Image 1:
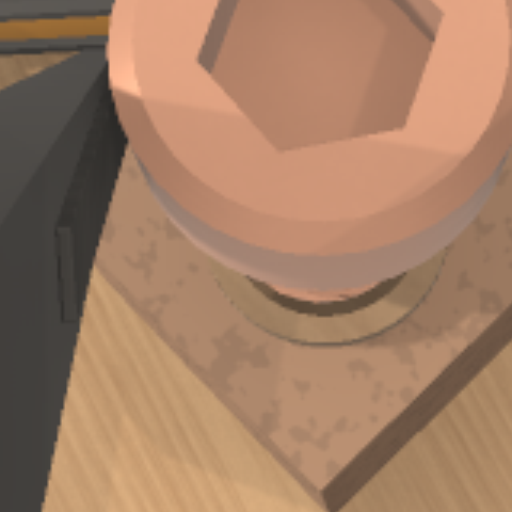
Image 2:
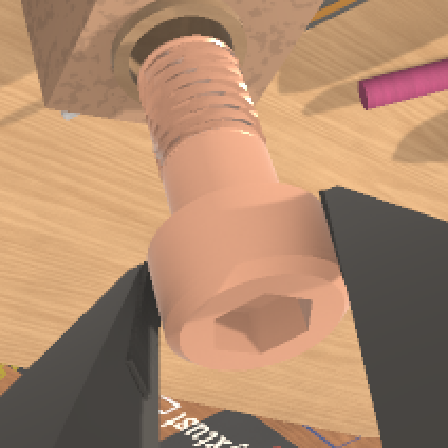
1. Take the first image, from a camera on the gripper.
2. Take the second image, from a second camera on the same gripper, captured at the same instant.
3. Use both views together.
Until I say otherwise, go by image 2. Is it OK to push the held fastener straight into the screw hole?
Yes. It's lined up and straight, so guide it straight in.

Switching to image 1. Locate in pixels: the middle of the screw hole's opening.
(325, 219)

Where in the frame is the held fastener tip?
(322, 211)

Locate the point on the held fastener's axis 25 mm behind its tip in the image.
(321, 150)

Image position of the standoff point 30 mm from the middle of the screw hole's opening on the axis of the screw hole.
(315, 143)

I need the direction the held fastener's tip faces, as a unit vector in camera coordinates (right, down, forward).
[0.04, 0.25, 0.97]

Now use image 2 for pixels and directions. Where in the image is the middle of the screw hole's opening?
(181, 58)

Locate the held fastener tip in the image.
(187, 72)

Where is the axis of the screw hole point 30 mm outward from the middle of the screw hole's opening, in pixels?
(221, 176)

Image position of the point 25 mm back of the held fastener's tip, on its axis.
(217, 171)

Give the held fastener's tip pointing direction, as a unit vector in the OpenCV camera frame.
[-0.23, -0.79, 0.57]

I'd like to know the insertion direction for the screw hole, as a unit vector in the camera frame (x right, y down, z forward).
[-0.26, -0.79, 0.56]

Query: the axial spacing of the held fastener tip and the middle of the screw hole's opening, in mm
4

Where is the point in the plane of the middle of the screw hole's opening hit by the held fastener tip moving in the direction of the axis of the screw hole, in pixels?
(182, 57)

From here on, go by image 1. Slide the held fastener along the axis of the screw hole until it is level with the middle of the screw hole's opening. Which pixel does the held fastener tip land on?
(323, 220)

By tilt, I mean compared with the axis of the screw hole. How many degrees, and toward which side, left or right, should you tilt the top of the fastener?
2 degrees, left

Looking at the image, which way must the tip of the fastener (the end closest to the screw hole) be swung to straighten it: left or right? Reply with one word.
right
